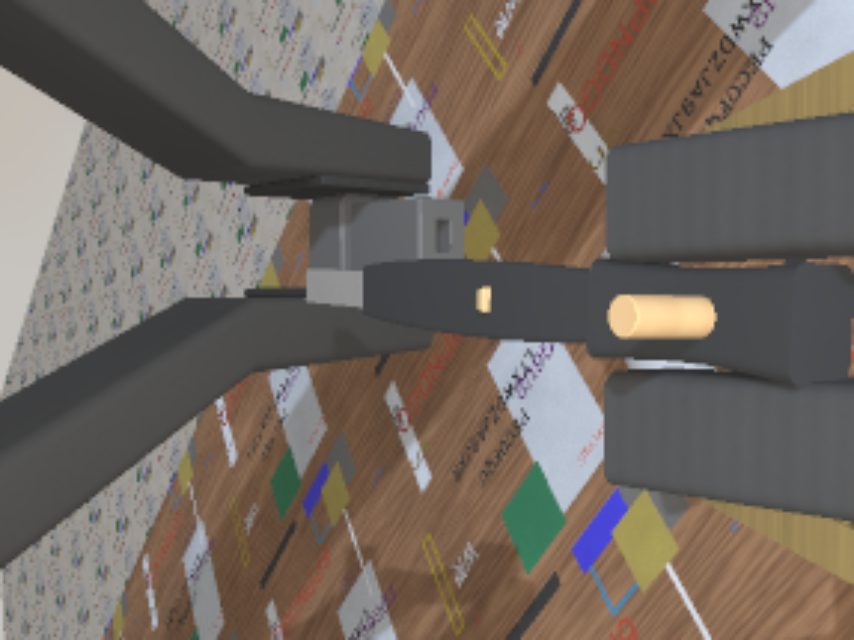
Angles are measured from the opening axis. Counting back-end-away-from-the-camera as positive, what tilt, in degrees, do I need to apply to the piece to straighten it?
6 degrees
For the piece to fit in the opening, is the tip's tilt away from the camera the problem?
Yes
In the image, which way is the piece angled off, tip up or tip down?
Tip up
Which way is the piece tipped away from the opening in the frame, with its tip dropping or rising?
rising
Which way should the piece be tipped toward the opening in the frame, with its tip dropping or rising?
dropping
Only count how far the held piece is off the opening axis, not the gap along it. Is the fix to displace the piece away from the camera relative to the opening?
Yes
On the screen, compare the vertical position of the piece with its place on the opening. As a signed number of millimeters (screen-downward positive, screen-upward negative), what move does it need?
-5 mm
